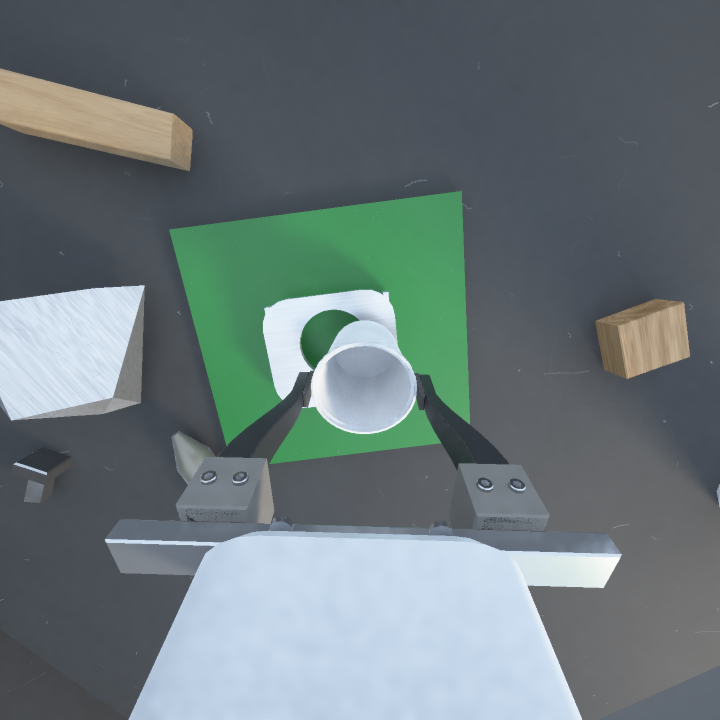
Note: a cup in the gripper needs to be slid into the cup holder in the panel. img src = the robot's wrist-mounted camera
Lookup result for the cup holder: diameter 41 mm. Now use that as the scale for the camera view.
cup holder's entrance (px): [334, 344]
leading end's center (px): [364, 350]
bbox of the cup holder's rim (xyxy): [299, 309, 369, 377]
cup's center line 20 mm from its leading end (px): [364, 366]
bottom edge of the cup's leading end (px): [364, 378]
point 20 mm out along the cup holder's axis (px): [332, 353]
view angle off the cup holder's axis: 14°
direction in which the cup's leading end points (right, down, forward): [0.02, -0.44, 0.90]
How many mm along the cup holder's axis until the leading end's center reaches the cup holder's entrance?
Unclear from nearly end-on: roughly 0 to 15 mm. A look from the side would help.
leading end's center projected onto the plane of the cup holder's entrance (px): [364, 345]
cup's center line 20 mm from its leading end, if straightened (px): [366, 360]
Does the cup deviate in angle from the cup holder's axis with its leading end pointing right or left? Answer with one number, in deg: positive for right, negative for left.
2
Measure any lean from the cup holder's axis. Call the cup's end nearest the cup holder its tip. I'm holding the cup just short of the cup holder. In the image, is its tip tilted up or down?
Up
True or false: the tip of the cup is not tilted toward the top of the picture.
False
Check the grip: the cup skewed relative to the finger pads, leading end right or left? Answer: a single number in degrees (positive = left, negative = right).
0
